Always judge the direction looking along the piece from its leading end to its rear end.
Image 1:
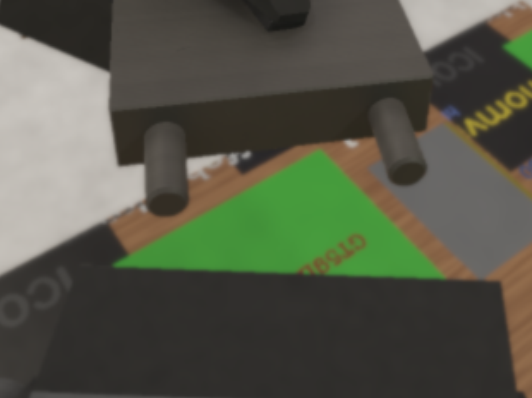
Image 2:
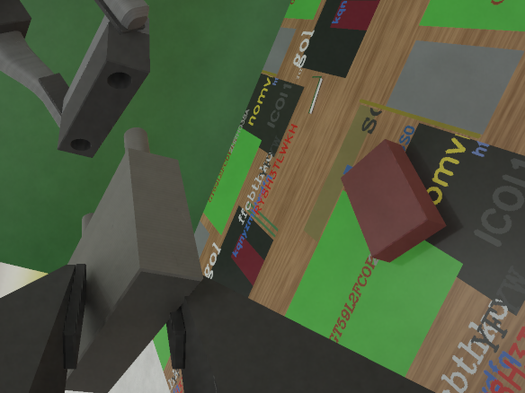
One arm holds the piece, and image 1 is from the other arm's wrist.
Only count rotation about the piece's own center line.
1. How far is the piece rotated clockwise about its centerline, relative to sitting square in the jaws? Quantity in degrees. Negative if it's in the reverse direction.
-21
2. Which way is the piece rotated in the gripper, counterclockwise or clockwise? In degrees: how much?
21° counterclockwise
